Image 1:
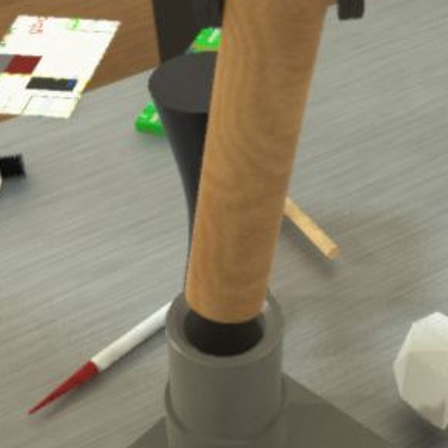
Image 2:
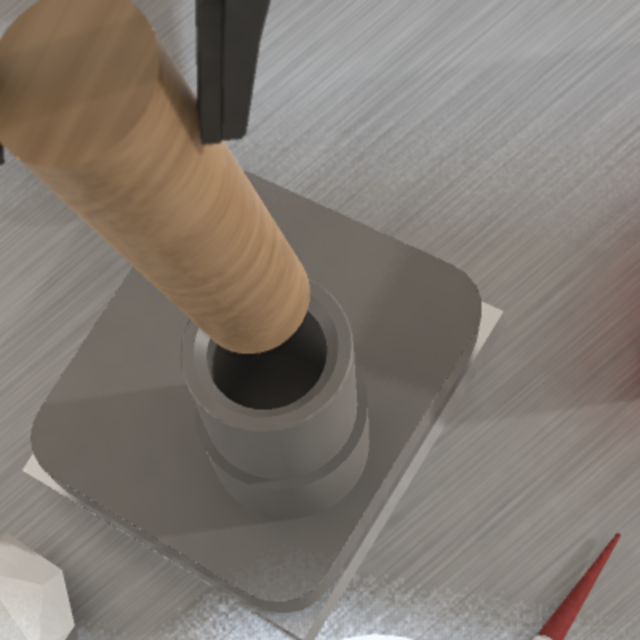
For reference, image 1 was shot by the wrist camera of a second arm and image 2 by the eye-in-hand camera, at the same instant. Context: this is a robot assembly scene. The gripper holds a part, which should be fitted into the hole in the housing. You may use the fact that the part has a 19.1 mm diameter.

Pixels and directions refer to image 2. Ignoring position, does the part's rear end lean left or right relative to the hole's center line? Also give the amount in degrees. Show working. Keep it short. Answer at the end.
Tip at (252, 297)
50 mm back along its center line: (162, 189)
If it were straight, that would be at (211, 134)
The difference has a component of 60.5 px left
At about 8.02 px/mm, that's 60.5 / 8.02 = 7.5 mm
Its rear end leans asin(7.5 / 50) = 9° that way, so its tip points right
Final answer: 9° left
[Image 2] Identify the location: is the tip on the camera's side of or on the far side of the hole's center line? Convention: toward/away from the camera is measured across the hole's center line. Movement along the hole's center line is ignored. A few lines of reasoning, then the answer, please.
Image 2: tip at (252, 297), hole at (265, 348)
Image 1: tip at (224, 296), hole at (224, 319)
Let g be the gap along the axis, d the offset away from image 2's camera, and s the offset to the right in image 2
s ≈ 0.0 mm
In image 2 it looks 8.8 mm out along the axis: 0.38 g + 0.92 d = 8.8
In image 1 it looks 5.6 mm out along the axis: 0.67 g - 0.74 d - 0.02 s = 5.6
Solving: g = 13.0 mm, d = 4.2 mm
Final answer: far side
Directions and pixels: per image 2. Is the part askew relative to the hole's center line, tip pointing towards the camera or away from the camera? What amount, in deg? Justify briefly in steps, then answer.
Tip at (252, 297)
50 mm back along its center line: (162, 189)
If it were straight, that would be at (211, 134)
The difference has a component of 36.0 px towards the camera
At about 6.92 px/mm, that's 36.0 / 6.92 = 5.2 mm
Its rear end leans asin(5.2 / 50) = 6° that way, so its tip points away from the camera
Final answer: 6° away
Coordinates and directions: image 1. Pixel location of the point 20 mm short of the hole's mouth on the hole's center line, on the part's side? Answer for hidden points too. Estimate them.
(223, 262)
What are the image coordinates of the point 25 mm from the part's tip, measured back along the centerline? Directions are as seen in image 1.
(240, 209)
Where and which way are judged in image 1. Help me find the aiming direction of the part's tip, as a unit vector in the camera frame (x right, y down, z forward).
[-0.17, 0.70, 0.69]
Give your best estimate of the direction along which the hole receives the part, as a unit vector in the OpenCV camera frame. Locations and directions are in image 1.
[-0.03, 0.62, 0.78]
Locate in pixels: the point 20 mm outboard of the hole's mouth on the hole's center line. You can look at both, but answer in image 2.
(253, 302)
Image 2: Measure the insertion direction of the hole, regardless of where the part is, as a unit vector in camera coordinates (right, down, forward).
[0.23, 0.28, 0.93]
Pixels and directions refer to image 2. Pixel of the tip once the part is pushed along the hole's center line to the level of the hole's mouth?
(259, 327)
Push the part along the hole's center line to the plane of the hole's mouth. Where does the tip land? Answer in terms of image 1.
(225, 332)
